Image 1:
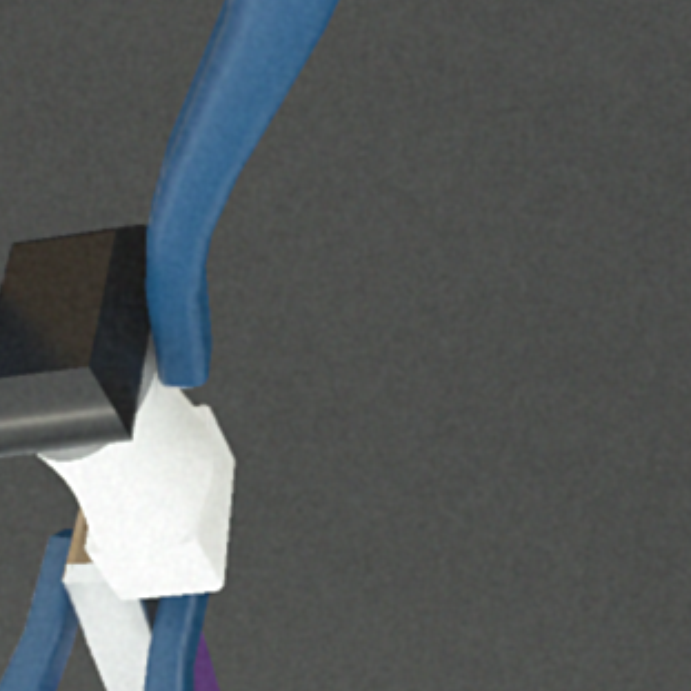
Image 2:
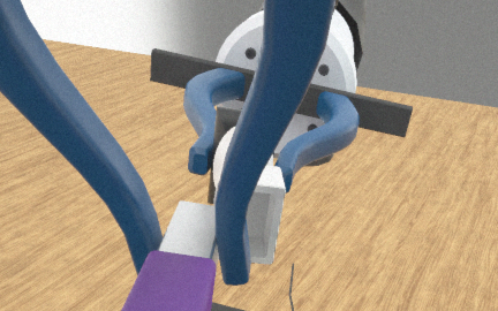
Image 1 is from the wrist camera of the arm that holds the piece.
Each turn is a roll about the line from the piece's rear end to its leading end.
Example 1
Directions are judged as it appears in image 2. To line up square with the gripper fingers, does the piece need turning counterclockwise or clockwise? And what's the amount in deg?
0°
